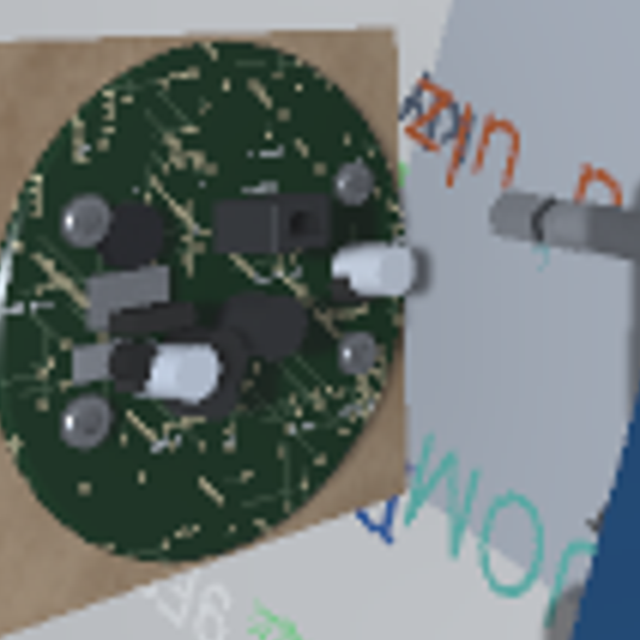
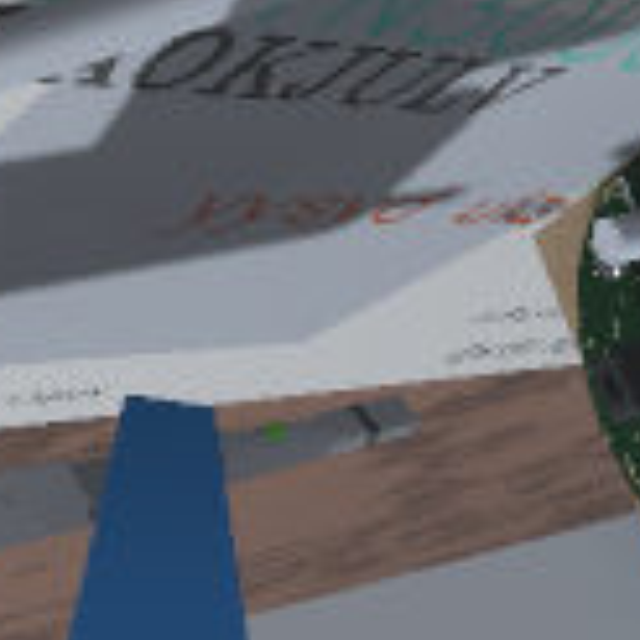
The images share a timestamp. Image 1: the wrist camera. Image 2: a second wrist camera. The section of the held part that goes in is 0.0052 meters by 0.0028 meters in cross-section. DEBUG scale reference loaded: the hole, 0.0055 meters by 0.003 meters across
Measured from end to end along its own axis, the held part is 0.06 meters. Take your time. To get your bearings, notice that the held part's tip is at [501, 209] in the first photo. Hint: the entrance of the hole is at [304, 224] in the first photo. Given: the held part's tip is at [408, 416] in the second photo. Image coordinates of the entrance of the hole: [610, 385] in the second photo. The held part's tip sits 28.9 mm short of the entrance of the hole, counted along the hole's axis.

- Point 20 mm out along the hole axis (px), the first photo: [428, 225]
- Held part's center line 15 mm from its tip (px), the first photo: [606, 229]
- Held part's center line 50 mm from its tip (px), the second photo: [40, 501]
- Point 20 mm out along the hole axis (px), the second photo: [480, 416]
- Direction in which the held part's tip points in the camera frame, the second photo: [0.88, -0.08, 0.47]
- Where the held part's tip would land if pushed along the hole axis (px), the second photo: [597, 372]
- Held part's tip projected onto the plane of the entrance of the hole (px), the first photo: [319, 207]

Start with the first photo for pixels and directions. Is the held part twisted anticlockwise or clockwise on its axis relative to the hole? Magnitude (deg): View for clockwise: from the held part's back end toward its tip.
Unclear from this view: probably between 7° anticlockwise and 39° anticlockwise. A closer look or another angle would help.

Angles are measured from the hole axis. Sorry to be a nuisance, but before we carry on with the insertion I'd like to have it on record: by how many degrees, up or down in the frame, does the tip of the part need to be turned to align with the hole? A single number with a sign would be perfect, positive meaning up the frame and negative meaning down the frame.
-8°

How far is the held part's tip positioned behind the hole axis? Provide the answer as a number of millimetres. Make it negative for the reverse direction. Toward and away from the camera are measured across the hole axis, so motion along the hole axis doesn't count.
+2.1

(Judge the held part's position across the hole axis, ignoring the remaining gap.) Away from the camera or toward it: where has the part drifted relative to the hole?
Away from it

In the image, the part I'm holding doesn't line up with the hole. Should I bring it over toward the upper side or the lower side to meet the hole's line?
lower

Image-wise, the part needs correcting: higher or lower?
Lower

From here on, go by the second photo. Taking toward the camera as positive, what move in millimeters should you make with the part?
1.9 mm

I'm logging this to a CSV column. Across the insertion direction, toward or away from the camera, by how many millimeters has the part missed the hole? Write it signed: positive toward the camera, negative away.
-1.9
